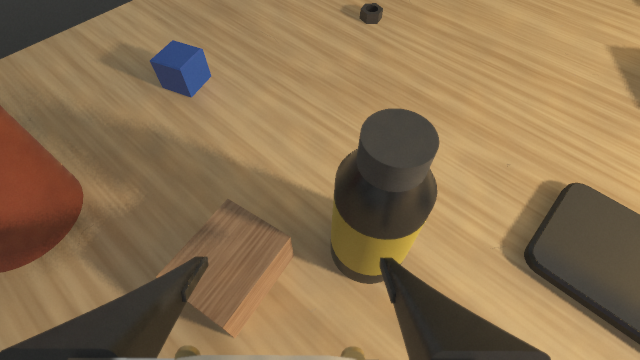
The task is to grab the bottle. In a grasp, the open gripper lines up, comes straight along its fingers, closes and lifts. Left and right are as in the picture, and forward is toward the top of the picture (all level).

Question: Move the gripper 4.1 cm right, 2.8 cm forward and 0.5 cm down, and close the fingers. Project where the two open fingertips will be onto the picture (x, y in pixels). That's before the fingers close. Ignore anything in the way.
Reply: [314, 203] and [463, 204]

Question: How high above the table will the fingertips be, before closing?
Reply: 6.0 cm

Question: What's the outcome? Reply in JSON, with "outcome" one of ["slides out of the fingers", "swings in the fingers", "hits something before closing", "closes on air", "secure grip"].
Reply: {"outcome": "secure grip"}

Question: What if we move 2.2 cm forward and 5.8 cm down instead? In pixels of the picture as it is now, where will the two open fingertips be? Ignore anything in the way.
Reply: [242, 259] and [360, 260]

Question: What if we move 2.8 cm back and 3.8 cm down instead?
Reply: [220, 354] and [372, 355]

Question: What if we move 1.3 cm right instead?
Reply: [240, 260] and [411, 261]

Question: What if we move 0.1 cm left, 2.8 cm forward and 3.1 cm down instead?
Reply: [232, 230] and [363, 230]
